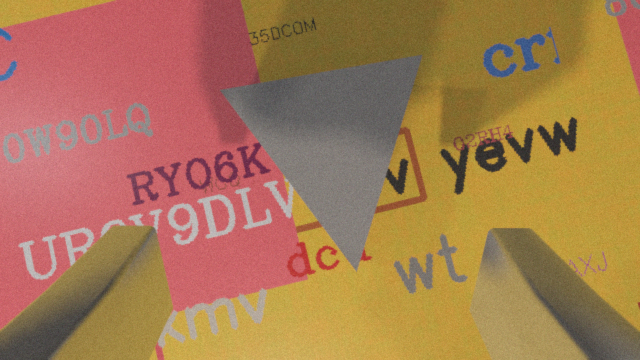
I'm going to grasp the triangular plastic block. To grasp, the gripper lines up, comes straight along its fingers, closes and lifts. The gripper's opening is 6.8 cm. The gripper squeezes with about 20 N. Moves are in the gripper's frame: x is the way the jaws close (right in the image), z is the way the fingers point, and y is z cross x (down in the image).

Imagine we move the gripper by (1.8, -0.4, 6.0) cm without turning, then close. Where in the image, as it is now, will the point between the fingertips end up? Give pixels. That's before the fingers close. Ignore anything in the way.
(374, 150)

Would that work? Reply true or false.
false
